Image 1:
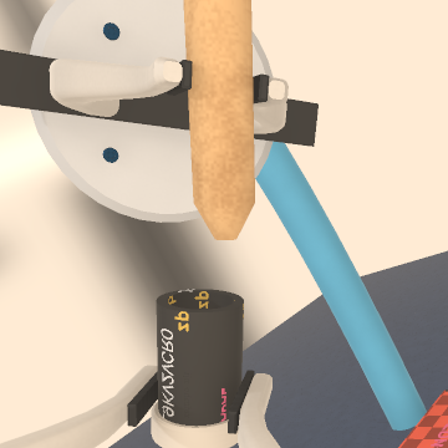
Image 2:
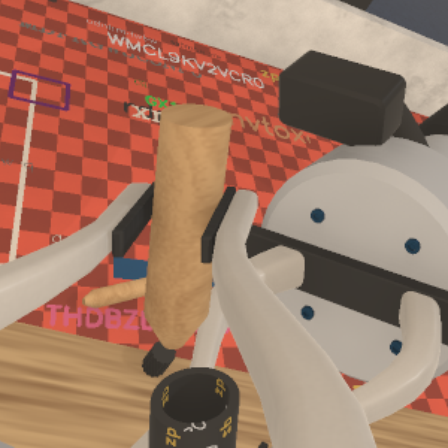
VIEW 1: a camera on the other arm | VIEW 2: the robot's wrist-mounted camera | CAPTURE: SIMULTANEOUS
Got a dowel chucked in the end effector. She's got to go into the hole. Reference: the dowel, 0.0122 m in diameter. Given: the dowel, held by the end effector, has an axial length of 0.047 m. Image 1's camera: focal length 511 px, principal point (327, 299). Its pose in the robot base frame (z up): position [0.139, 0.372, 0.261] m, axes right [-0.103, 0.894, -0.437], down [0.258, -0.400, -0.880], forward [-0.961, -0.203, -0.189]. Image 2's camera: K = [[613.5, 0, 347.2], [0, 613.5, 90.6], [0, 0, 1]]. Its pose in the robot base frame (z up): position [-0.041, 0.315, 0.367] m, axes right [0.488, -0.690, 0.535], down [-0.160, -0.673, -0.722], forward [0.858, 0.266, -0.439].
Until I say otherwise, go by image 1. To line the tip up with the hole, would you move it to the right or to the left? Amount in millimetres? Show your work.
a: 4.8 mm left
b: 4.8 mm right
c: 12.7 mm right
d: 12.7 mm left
Tip at (225, 238), hole at (201, 299)
Gap along the axis ≈ 12.6 mm
Pushed straight in, it lands at (224, 298)
Its miss has a component of 23.8 px to the right
Scale that way ≈ 4.91 px/mm
Offset = 23.8 / 4.91 = 4.8 mm
Final answer: a
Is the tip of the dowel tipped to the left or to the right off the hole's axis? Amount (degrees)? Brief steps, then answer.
Tip at (225, 238)
30 mm back along its center line: (220, 80)
If it were straight, that would be at (228, 81)
The difference has a component of 8.2 px to the left
At about 5.43 px/mm, that's 8.2 / 5.43 = 1.5 mm
Its tail end leans asin(1.5 / 30) = 3° that way, so its tip points to the right
Final answer: Right, 3°
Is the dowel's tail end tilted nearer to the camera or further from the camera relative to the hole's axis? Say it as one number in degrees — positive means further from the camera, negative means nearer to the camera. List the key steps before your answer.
If it were straight, the dowel would be seen about 81° from end-on
It's seen about 82° from end-on
Its tail end leans 82 - 81 = 1° further from the camera, so its tip points nearer to the camera
Final answer: 1
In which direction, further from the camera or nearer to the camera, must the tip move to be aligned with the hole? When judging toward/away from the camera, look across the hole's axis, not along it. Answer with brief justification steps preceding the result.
Image 1: tip at (225, 238), hole at (201, 299)
Image 2: tip at (173, 341), hole at (195, 397)
Let g be the gap along the axis, d the offset away from image 1's camera, and s the offset to the right in image 1
s ≈ 4.8 mm
In image 1 it looks 12.5 mm out along the axis: 0.96 g + 0.27 d - 0.01 s = 12.5
In image 2 it looks 9.9 mm out along the axis: 0.75 g - 0.61 d + 0.25 s = 9.9
Solving: g = 12.7 mm, d = 1.3 mm
Final answer: Nearer
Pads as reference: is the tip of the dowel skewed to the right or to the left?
Right
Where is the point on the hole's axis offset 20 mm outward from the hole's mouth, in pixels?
(201, 201)
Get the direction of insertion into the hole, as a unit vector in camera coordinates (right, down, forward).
[-0.07, 0.96, 0.27]
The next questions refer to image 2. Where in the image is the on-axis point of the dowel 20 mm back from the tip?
(182, 251)
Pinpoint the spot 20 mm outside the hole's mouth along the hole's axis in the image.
(201, 310)
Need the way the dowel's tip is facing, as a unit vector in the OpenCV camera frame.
[-0.16, 0.95, 0.27]
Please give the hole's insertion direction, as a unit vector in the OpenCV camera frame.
[-0.12, 0.96, 0.25]
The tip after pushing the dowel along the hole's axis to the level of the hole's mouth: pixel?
(170, 395)
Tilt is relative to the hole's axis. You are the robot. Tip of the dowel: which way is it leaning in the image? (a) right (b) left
b
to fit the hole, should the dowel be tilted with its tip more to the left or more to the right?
right
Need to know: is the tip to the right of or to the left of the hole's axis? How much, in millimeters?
Left, 5.0 mm
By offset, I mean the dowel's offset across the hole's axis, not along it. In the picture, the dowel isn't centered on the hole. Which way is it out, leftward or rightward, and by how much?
Leftward, 5.0 mm
